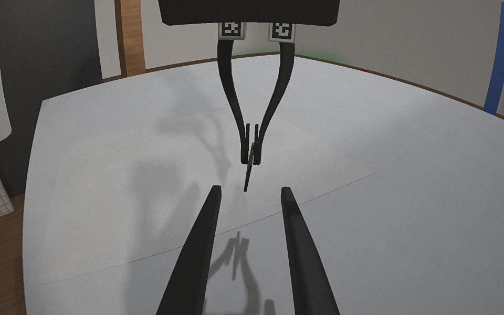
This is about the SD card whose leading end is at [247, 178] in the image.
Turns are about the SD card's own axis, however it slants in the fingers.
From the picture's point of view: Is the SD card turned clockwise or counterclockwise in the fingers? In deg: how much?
7.8° clockwise
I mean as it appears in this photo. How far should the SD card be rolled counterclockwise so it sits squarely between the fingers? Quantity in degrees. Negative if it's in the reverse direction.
7.8
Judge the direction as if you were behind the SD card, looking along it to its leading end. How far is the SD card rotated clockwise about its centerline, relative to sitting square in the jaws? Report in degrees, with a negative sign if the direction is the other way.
-7.8
